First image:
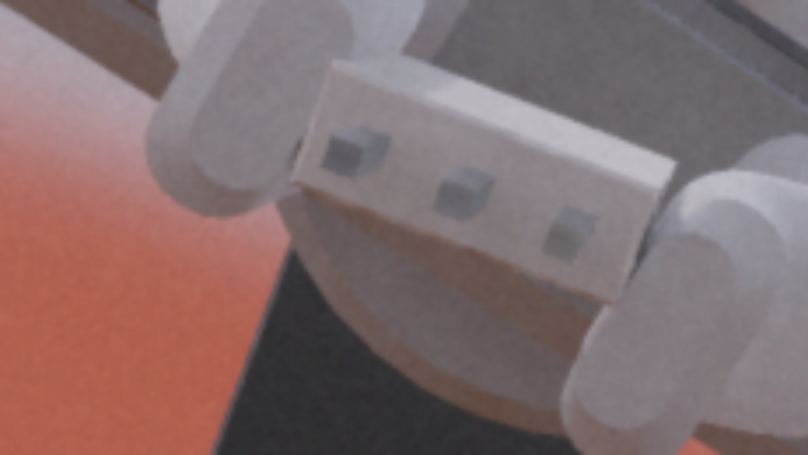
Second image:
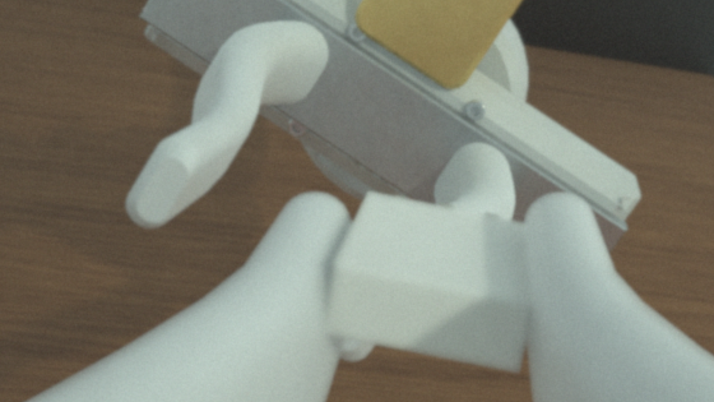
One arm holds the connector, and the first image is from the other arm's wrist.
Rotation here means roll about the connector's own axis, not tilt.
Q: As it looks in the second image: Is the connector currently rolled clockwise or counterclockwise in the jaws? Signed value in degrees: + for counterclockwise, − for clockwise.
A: -12
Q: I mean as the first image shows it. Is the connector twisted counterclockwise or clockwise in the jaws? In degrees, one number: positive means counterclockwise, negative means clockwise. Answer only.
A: 12
